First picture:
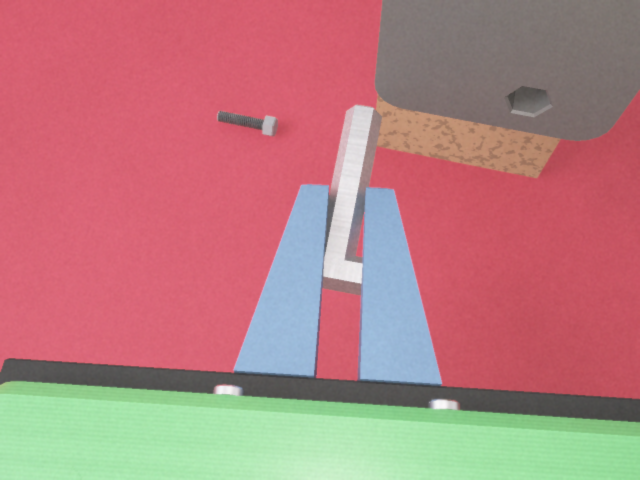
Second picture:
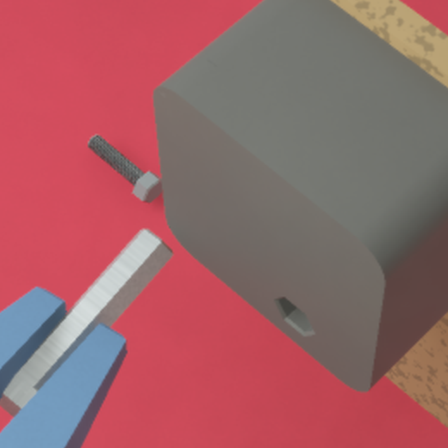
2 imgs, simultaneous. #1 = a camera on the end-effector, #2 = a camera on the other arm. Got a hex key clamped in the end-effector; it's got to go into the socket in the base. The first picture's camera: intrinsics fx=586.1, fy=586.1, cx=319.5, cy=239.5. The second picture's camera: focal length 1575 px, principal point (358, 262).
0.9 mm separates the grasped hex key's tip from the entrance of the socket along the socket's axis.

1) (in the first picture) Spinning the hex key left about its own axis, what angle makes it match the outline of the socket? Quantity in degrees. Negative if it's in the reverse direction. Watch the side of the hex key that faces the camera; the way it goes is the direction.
0
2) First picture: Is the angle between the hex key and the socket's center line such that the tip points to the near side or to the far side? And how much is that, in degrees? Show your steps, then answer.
If it were straight, the hex key would be seen about 53° from end-on
It's seen about 65° from end-on
Its tail end leans 65 - 53 = 12° to the far side, so its tip points to the near side
Final answer: 12° to the near side
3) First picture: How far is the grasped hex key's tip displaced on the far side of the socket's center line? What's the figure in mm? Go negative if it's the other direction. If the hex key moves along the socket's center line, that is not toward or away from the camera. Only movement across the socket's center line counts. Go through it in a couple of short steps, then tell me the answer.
The first picture: tip at (364, 111), socket at (528, 102)
The second picture: tip at (158, 240), socket at (294, 316)
Let g be the gap along the axis, d the offset away from the first picture's camera, and s the offset to the right in the first picture
s ≈ -33.4 mm
In the first picture it looks 3.9 mm out along the axis: 0.76 g + 0.64 d + 0.11 s = 3.9
In the second picture it looks 8.4 mm out along the axis: 0.94 g + 0.32 d - 0.12 s = 8.4
Solving: g = 1.1 mm, d = 10.6 mm
Final answer: +10.6
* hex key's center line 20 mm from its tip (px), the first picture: (348, 195)
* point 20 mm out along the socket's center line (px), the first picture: (517, 185)
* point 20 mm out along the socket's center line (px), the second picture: (212, 394)
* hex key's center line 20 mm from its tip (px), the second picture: (86, 322)
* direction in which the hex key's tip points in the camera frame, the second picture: [0.63, -0.75, 0.21]
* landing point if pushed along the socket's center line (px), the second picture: (162, 237)
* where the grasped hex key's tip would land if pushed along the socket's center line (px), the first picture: (365, 108)
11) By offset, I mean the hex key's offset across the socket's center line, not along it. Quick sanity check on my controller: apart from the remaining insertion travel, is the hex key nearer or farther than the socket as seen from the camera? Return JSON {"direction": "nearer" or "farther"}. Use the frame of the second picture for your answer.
{"direction": "farther"}
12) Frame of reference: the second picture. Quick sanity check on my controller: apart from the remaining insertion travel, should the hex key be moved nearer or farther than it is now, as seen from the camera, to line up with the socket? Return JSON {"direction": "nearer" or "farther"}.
{"direction": "nearer"}
